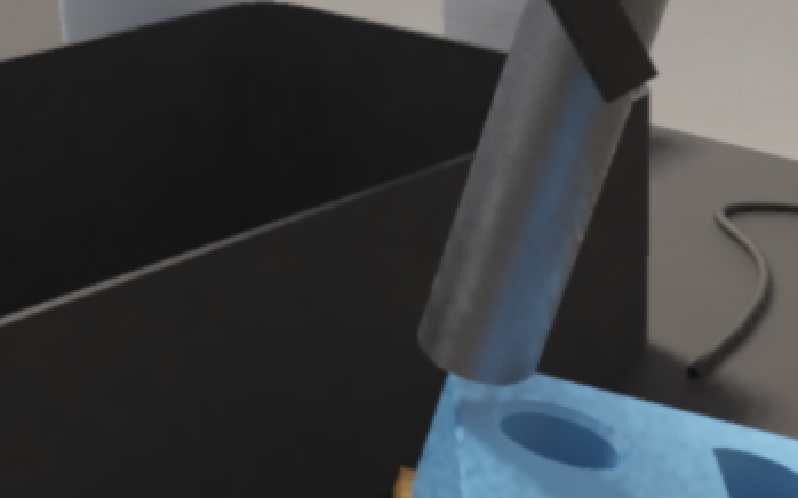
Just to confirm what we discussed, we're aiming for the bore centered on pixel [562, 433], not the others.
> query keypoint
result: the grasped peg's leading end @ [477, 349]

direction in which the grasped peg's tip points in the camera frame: [-0.36, 0.80, 0.48]
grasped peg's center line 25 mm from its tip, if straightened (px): [516, 230]
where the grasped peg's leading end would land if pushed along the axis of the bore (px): [463, 393]
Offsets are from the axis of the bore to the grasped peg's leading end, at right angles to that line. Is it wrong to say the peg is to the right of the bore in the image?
Yes
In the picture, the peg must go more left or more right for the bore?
More right
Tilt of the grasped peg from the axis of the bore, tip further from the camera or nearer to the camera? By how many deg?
10° further
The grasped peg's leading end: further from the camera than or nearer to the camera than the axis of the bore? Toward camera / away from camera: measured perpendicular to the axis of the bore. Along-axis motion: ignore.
further
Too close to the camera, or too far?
Too far.
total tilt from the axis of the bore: 10°
